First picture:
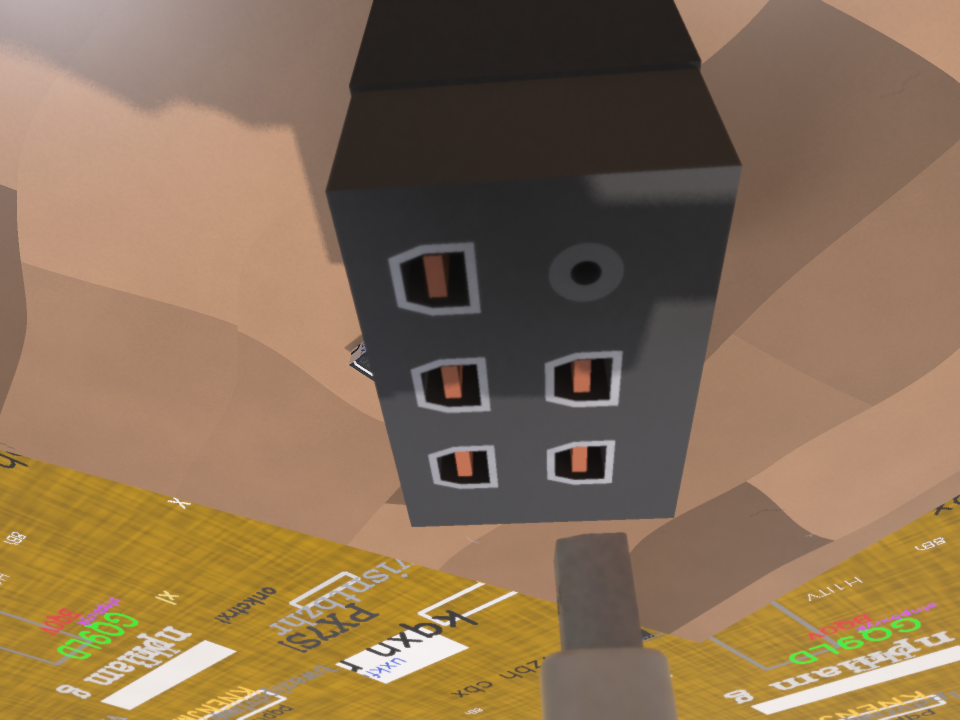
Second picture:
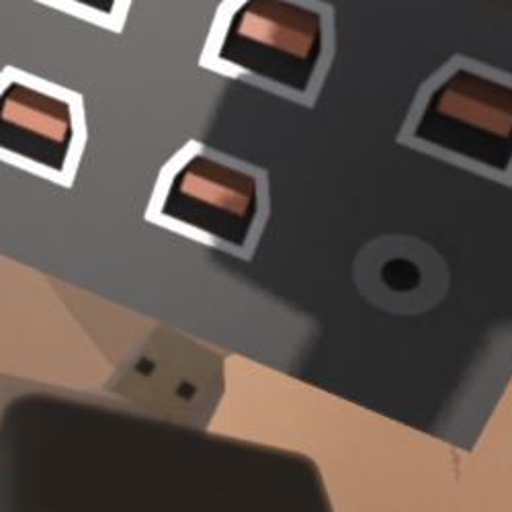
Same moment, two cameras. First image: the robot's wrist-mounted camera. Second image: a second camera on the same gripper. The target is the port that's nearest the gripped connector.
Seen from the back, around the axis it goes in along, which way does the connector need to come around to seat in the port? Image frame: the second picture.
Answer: Counterclockwise
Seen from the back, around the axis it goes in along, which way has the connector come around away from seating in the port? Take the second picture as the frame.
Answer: Clockwise
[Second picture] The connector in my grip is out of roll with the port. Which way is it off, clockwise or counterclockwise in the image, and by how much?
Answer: Clockwise, by 2°.
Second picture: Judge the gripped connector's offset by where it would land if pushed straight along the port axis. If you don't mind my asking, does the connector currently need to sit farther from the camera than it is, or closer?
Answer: farther
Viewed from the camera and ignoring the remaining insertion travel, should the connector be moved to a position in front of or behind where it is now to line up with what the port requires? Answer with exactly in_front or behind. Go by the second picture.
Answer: behind
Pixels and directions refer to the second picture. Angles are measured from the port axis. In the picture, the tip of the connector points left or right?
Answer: right
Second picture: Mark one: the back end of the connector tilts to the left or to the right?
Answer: left
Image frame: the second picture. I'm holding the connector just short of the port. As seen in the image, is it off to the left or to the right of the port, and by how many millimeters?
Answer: To the right, 3.2 mm
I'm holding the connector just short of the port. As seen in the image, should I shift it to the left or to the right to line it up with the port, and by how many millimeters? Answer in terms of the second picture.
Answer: To the left, 3.2 mm
